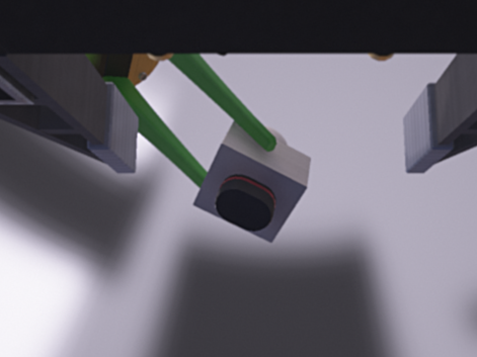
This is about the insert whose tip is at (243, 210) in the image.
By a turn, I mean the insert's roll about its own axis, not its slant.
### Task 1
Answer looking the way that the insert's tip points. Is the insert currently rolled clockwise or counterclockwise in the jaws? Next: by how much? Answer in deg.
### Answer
counterclockwise, 3 degrees

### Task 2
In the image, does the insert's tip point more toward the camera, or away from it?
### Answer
toward

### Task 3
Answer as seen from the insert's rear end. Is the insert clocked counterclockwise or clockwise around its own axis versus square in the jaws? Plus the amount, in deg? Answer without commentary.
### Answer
counterclockwise, 3 degrees

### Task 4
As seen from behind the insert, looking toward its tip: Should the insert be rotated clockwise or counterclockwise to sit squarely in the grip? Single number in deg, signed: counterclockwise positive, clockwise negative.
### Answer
-3
